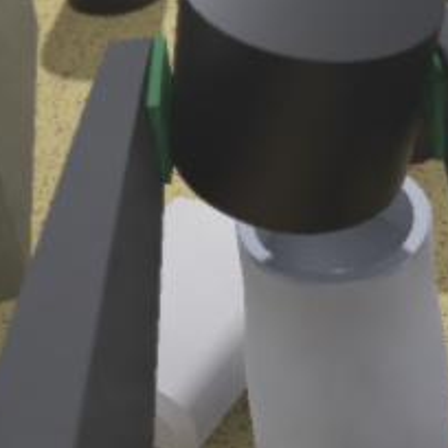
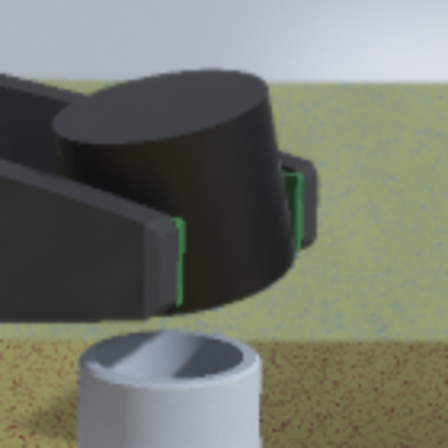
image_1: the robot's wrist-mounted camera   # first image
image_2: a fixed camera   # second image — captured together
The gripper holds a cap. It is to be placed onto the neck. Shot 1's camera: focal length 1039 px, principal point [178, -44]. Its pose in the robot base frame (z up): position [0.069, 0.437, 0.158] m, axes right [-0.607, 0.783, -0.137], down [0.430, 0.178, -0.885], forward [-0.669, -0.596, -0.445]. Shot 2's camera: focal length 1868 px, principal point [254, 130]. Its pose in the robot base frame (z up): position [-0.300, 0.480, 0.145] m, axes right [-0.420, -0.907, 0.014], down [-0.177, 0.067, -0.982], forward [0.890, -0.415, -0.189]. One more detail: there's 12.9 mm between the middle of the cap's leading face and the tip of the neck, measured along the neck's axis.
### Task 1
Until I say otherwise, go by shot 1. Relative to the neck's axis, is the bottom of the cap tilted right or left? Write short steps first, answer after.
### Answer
Bottom at [286, 145]
20 mm back along its center line: [303, 34]
If it were straight, that would be at [273, 27]
The difference has a component of 29.7 px right
At about 7.42 px/mm, that's 29.7 / 7.42 = 4.0 mm
Its top leans asin(4.0 / 20) = 12° that way, so its bottom points left
Final answer: Left

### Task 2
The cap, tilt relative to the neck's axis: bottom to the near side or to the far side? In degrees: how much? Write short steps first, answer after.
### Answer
If it were straight, the cap would be seen about 53° from end-on
It's seen about 49° from end-on
Its top leans 53 - 49 = 4° to the near side, so its bottom points to the far side
Final answer: Far side, 4°

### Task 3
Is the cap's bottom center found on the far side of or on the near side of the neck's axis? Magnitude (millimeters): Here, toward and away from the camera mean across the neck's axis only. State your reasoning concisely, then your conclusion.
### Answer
Shot 1: bottom at [286, 145], neck at [332, 213]
Shot 2: bottom at [191, 271], neck at [169, 355]
Let g be the gap along the axis, d the offset away from shot 1's camera, and s the offset to the right in shot 1
s ≈ -5.6 mm
In shot 1 it looks 9.9 mm out along the axis: 0.75 g + 0.66 d + 0.02 s = 9.9
In shot 2 it looks 13.6 mm out along the axis: 0.95 g - 0.16 d - 0.26 s = 13.6
Solving: g = 12.9 mm, d = 0.5 mm
Final answer: Far side, 0.5 mm

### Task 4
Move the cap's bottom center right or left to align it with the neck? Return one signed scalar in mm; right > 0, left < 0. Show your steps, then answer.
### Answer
Bottom at [286, 145], neck at [332, 213]
Gap along the axis ≈ 12.9 mm
Pushed straight on, it lands at [294, 214]
Its miss has a component of 37.8 px left
Scale that way ≈ 6.71 px/mm
Offset = 37.8 / 6.71 = 5.6 mm
Final answer: 5.6
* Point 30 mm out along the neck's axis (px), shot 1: [316, 43]
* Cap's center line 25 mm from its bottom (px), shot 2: [164, 127]
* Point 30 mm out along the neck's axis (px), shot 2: [170, 174]
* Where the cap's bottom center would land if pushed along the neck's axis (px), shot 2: [190, 347]

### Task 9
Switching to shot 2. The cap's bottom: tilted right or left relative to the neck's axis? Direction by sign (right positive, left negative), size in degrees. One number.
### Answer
10

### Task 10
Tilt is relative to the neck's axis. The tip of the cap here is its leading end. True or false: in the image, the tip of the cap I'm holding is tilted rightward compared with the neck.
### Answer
True
